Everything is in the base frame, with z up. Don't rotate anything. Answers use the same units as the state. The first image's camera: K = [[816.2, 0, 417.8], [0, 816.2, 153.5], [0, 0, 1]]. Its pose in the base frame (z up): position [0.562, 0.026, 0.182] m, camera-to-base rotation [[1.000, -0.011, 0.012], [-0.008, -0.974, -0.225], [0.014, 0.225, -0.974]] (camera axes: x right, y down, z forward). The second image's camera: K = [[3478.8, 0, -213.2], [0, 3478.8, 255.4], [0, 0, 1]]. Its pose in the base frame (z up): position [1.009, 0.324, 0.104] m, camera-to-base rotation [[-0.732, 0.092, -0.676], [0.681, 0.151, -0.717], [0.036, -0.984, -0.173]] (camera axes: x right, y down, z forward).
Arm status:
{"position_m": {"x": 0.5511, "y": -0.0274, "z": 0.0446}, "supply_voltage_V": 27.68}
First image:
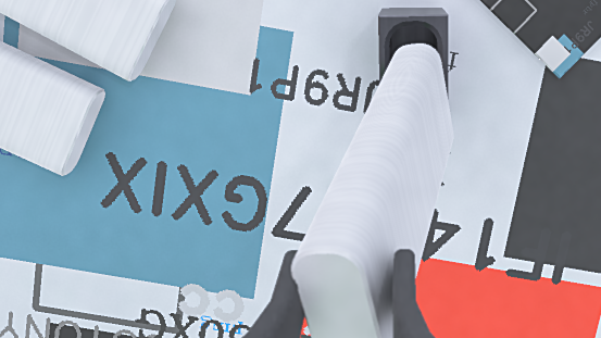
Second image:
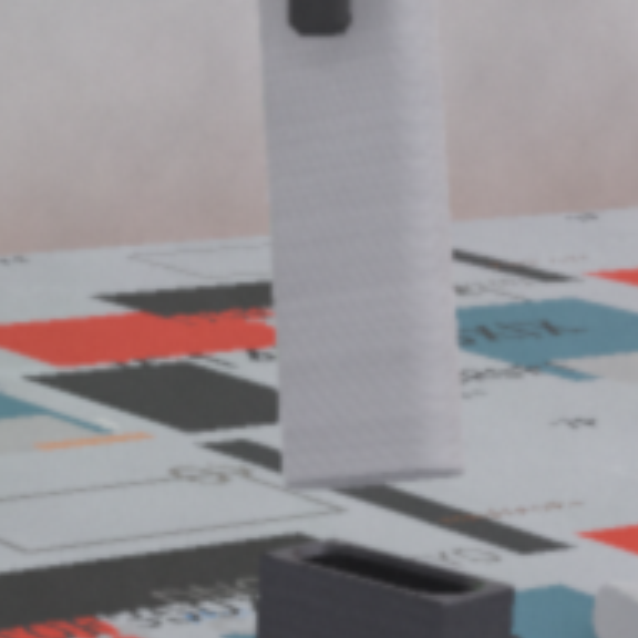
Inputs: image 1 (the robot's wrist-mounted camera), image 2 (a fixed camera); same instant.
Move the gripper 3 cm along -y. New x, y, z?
{"x": 0.5511, "y": -0.0574, "z": 0.0446}

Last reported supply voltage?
27.68 V
